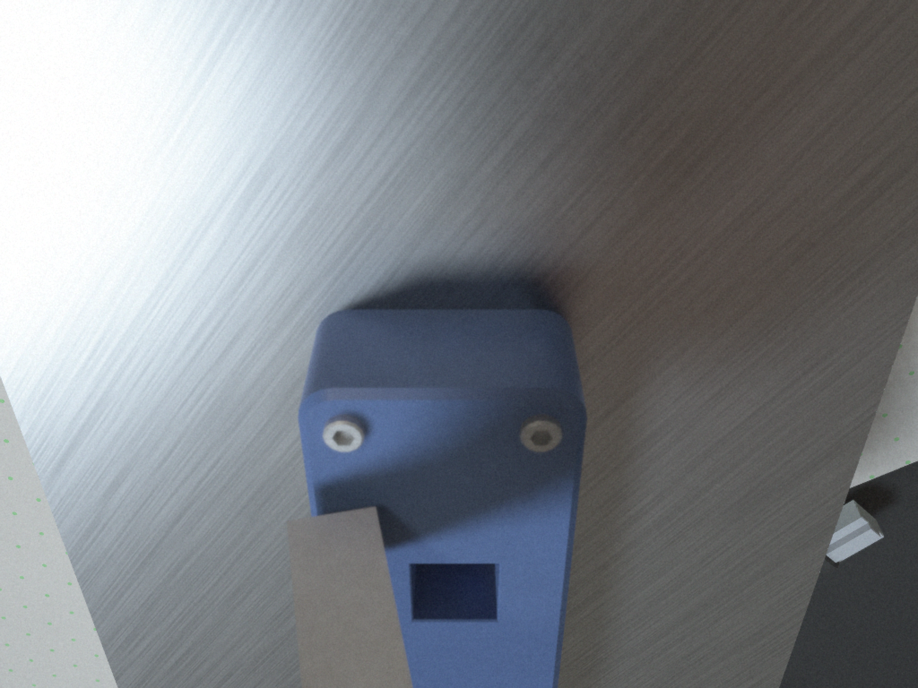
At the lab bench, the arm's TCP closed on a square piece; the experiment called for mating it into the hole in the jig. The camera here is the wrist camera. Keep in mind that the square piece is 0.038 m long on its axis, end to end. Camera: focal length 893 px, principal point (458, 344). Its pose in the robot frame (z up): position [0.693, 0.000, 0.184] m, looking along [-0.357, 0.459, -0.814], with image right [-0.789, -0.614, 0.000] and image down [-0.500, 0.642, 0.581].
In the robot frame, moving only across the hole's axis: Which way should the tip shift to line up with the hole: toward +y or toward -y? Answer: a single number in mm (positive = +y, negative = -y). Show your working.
Move to the right ≈ 16.1 mm, along [-0.84, -0.54, 0.00]
Move away from the viewer ≈ 12.0 mm, along [-0.54, 0.84, 0.00]
y: 16.1 × -0.54 + 12.0 × 0.84 = 1.4 mm
Final answer: +1.4
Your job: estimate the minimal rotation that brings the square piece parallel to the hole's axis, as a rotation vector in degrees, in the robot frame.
[-8, 10, 0]
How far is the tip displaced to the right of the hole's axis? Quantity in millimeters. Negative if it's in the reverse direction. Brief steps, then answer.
Tip at (334, 542), hole at (455, 593)
Gap along the axis ≈ 2.9 mm
Pushed straight in, it lands at (337, 525)
Its miss has a component of 122.3 px to the left
Scale that way ≈ 7.61 px/mm
Offset = 122.3 / 7.61 = 16.1 mm
Final answer: -16.1
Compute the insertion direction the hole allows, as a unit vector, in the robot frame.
[0.00, 0.00, -1.00]
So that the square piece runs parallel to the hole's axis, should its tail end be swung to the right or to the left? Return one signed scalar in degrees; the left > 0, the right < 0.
+13
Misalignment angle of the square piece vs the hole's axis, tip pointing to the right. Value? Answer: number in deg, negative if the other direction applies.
-13
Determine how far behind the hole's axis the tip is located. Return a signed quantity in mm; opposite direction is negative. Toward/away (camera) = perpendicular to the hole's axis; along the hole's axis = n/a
-12.0
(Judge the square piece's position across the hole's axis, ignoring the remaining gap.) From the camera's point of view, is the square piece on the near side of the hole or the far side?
The near side.
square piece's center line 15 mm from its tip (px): (349, 642)
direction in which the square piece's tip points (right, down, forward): [-0.22, -0.56, 0.80]
